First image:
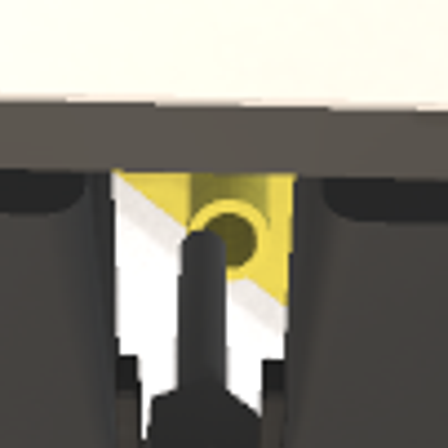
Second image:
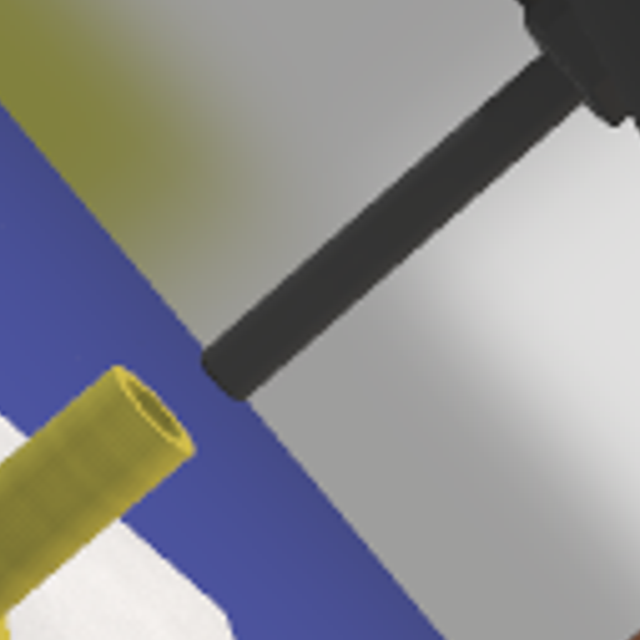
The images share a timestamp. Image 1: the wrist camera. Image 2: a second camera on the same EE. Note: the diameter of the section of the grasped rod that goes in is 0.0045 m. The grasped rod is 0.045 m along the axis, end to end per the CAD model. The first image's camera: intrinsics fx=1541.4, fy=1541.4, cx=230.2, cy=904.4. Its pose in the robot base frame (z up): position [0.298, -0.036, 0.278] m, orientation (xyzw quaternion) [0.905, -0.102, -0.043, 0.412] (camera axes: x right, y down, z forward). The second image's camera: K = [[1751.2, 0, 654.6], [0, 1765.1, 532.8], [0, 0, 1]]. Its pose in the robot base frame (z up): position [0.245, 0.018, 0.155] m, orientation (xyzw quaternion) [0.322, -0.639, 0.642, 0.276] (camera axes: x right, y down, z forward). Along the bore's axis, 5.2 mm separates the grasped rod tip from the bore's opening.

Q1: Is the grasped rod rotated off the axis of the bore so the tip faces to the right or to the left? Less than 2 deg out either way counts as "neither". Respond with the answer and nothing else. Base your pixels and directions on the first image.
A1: neither

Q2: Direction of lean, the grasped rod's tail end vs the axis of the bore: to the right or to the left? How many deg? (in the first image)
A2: 0 deg

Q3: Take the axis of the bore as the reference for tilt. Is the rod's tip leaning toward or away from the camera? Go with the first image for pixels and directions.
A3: It's leaning away from the camera.

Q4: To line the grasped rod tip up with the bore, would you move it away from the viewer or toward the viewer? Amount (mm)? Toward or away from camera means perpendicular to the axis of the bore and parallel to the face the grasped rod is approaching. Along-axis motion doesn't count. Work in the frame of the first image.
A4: away, 2 mm

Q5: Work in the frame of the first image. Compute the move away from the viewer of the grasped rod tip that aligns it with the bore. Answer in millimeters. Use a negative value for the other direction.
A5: 2

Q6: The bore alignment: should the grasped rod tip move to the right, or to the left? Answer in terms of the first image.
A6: right

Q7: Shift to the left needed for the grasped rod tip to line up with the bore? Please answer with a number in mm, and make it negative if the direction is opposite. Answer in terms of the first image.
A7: -2
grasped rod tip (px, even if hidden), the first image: x=202, y=250
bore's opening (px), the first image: x=228, y=241
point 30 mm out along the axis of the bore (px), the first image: x=230, y=407
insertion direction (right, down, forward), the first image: [-0.01, -0.75, 0.66]
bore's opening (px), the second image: x=154, y=409
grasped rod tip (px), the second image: x=218, y=381
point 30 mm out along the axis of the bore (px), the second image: x=473, y=136
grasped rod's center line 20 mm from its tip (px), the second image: x=432, y=192
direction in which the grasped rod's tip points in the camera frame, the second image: [-0.76, 0.65, 0.05]
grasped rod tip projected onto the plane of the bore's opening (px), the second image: x=162, y=429
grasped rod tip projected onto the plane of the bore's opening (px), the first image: x=203, y=225
